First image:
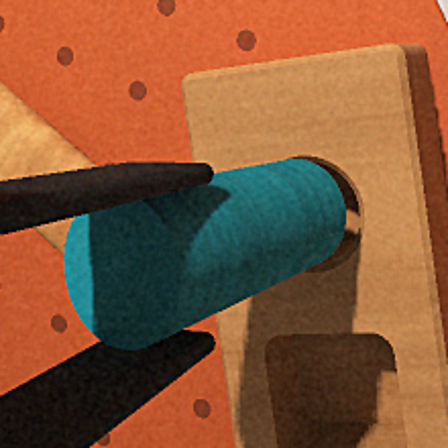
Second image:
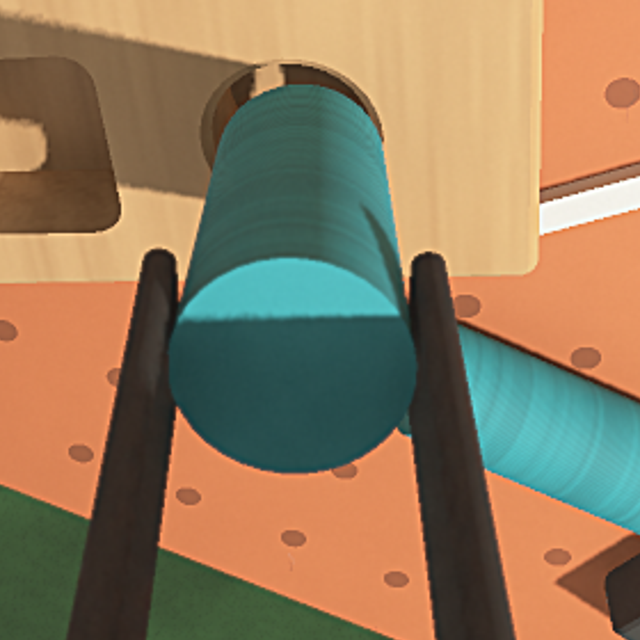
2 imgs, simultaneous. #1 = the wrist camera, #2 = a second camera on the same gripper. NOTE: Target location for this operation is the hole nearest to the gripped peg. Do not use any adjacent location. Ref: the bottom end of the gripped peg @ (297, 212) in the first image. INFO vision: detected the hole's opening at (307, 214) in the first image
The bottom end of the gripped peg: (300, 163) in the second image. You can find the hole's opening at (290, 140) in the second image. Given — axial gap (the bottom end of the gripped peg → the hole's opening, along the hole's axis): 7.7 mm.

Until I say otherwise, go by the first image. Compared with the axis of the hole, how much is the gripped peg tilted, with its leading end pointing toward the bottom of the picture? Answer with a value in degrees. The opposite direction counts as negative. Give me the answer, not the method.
3
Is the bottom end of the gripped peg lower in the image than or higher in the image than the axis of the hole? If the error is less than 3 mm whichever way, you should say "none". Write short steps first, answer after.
Leading end at (297, 212), hole at (307, 214)
Gap along the axis ≈ 7.7 mm
Pushed straight in, it lands at (306, 206)
Its miss has a component of 8.4 px toward the top of the picture
Scale that way ≈ 3.43 px/mm
Offset = 8.4 / 3.43 = 2.4 mm
Answer: none
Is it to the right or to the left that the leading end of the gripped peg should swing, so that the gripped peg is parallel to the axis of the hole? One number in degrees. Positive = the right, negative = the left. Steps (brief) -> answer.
Leading end at (297, 212)
50 mm back along its center line: (177, 251)
If it were straight, that would be at (217, 271)
The difference has a component of 42.6 px to the left
At about 4.37 px/mm, that's 42.6 / 4.37 = 9.7 mm
Its tail end leans asin(9.7 / 50) = 11° that way, so its leading end points to the right
Answer: -11
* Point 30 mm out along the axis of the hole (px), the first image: (268, 244)
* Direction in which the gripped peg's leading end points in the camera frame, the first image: [0.46, -0.01, 0.89]
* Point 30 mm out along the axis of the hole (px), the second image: (273, 238)
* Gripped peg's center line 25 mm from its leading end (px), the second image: (297, 223)
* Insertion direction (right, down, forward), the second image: [0.12, -0.50, 0.86]
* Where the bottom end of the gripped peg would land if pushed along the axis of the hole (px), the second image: (304, 141)
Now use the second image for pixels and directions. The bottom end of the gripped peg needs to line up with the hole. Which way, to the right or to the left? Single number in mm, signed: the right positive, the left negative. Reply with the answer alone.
-2.4
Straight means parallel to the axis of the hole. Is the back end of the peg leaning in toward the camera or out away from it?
toward
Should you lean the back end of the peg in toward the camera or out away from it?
away
